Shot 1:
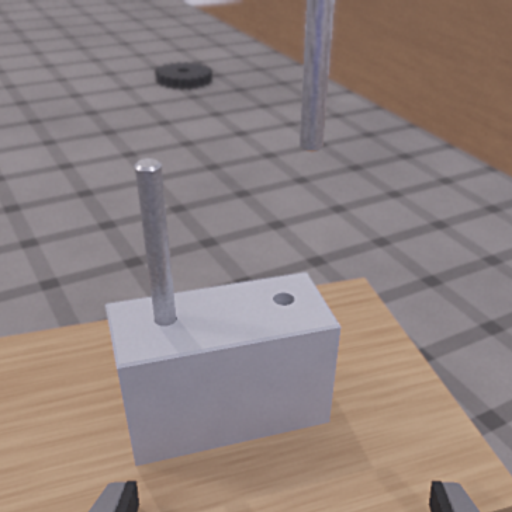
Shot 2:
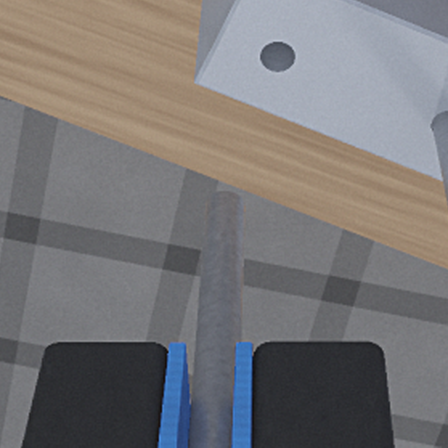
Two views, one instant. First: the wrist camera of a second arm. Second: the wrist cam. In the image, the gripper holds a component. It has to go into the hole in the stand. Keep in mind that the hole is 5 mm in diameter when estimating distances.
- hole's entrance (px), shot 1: [283, 299]
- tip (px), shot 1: [311, 148]
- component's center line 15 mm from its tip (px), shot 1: [316, 69]
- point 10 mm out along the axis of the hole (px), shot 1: [285, 262]
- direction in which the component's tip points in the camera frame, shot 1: [-0.03, 0.77, 0.64]
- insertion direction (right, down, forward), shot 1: [-0.03, 0.77, 0.64]
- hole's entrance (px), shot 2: [277, 56]
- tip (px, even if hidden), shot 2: [225, 204]
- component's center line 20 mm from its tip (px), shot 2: [219, 318]
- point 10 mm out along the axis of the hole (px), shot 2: [278, 94]
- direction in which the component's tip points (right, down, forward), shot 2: [0.08, -0.44, 0.89]
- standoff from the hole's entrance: 0.0339 m
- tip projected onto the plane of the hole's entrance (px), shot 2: [232, 60]
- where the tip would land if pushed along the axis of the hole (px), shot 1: [301, 287]
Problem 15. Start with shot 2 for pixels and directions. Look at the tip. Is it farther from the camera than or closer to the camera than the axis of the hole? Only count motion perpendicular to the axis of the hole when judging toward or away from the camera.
farther
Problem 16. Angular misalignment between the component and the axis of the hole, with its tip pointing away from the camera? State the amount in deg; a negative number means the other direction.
0
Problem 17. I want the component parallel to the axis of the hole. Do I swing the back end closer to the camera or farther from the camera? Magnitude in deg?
0°
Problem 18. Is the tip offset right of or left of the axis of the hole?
left
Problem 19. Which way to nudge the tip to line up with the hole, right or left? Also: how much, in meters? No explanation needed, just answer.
0.0063 m right
